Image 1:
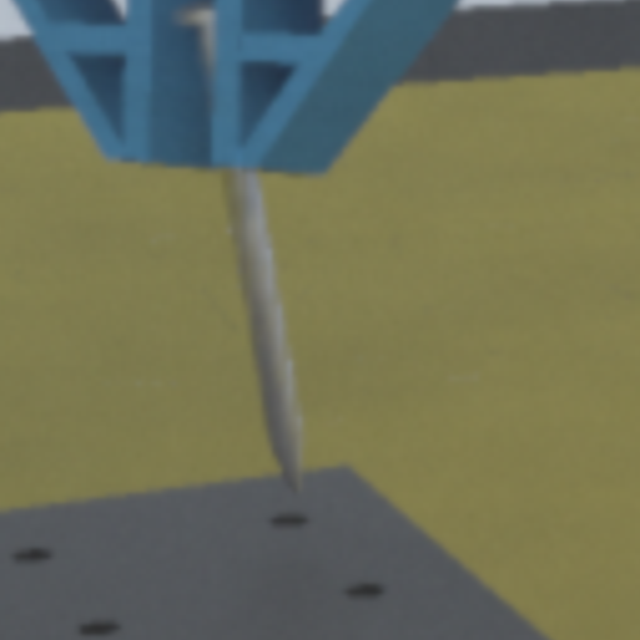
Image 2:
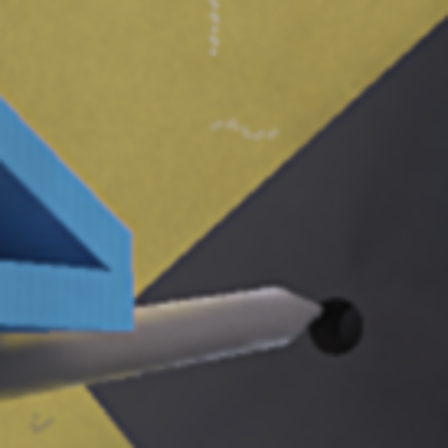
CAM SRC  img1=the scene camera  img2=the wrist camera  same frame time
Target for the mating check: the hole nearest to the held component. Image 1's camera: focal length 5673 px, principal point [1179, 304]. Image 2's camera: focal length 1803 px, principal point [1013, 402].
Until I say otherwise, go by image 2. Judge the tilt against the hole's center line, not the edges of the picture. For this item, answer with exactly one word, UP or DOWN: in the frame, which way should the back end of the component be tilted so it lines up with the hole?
UP
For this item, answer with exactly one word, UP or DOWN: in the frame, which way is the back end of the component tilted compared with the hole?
DOWN
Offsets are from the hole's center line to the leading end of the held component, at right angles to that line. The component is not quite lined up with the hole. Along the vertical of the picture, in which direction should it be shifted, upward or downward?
Downward
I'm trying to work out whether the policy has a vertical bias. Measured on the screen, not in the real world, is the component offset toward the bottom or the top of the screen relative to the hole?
Top
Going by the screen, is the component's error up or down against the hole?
The error is up on the screen.
